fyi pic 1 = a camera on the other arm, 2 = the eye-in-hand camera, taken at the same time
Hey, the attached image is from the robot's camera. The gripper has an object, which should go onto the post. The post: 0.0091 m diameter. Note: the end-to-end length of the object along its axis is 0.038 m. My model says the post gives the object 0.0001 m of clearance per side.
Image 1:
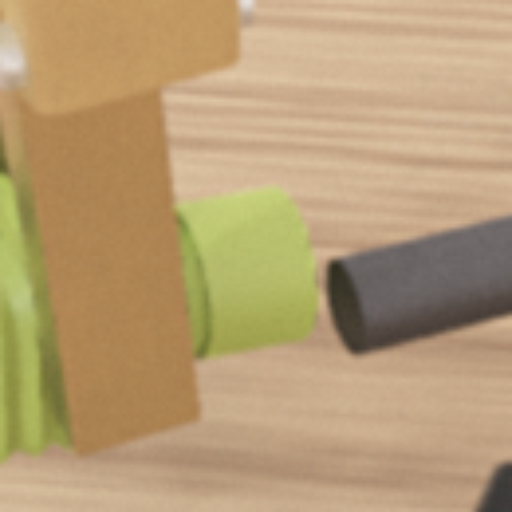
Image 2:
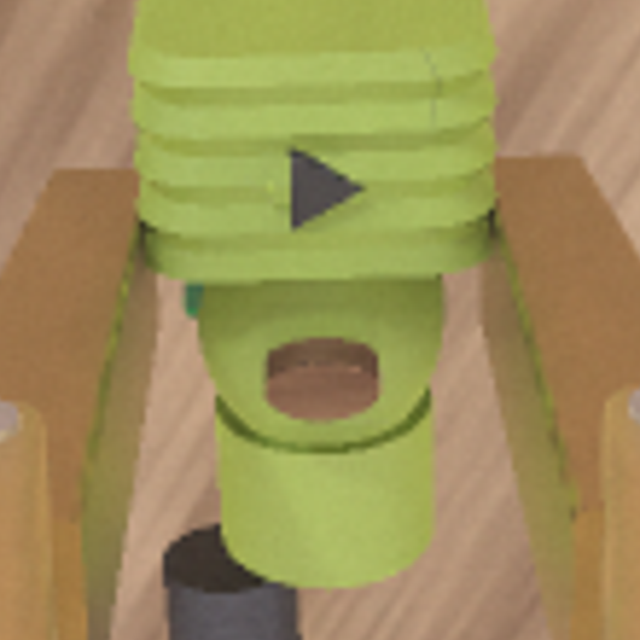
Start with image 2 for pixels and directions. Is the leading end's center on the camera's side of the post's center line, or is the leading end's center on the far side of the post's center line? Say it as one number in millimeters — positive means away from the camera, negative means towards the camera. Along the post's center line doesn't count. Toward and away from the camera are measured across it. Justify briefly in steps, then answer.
Image 2: leading end at (327, 530), post at (228, 557)
Image 1: leading end at (290, 263), post at (344, 307)
Let g be the gap along the axis, d the offset away from image 2's camera, and s the offset to the right in image 2
s ≈ 6.8 mm
In image 2 it looks 1.2 mm out along the axis: 0.86 g + 0.52 d - 0.01 s = 1.2
In image 1 it looks -5.1 mm across the axis (down is positive): 0.81 d - 0.59 s = -5.1
Solving: g = 2.3 mm, d = -1.3 mm
=> -1.3
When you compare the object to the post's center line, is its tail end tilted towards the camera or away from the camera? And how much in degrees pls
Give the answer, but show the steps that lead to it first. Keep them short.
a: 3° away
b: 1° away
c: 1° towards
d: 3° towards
Leading end at (327, 530)
30 mm back along its center line: (313, 118)
If it were straight, that would be at (301, 111)
The difference has a component of 7.8 px towards the camera
At about 5.56 px/mm, that's 7.8 / 5.56 = 1.4 mm
Its tail end leans asin(1.4 / 30) = 3° that way, so its leading end points away from the camera
=> d
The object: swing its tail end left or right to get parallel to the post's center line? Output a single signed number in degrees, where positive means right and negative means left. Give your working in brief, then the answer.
Leading end at (327, 530)
30 mm back along its center line: (313, 118)
If it were straight, that would be at (301, 111)
The difference has a component of 10.8 px right
At about 16.17 px/mm, that's 10.8 / 16.17 = 0.7 mm
Its tail end leans asin(0.7 / 30) = 1° that way, so its leading end points left
=> -1
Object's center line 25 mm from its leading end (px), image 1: (22, 314)
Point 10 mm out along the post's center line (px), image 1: (240, 334)
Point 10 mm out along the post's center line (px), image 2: (218, 426)
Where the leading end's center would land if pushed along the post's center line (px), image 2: (329, 561)
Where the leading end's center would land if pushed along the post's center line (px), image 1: (314, 257)
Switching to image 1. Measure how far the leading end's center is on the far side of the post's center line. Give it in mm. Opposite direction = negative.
4.7
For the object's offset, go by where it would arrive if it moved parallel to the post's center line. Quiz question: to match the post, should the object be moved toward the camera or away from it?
Toward it
